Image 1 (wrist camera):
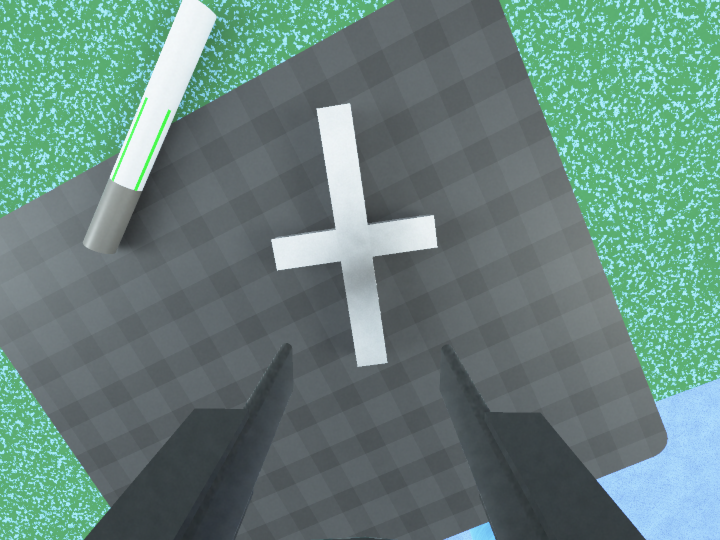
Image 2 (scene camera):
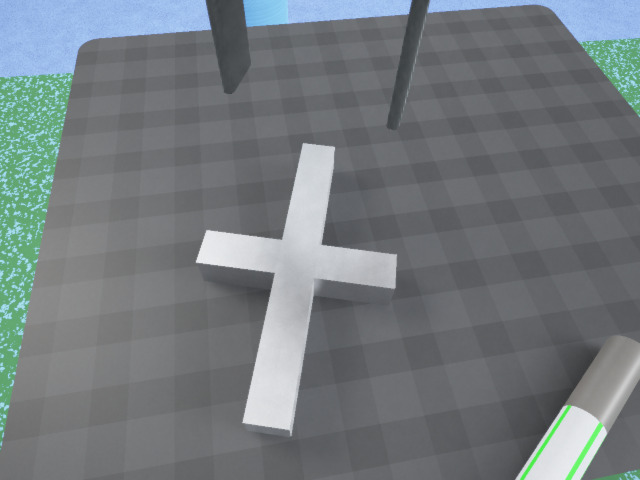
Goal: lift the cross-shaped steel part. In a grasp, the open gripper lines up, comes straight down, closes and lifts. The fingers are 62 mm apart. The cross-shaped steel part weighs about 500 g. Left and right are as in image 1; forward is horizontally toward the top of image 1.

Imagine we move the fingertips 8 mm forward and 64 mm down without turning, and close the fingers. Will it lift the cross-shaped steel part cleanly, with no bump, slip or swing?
Yes.
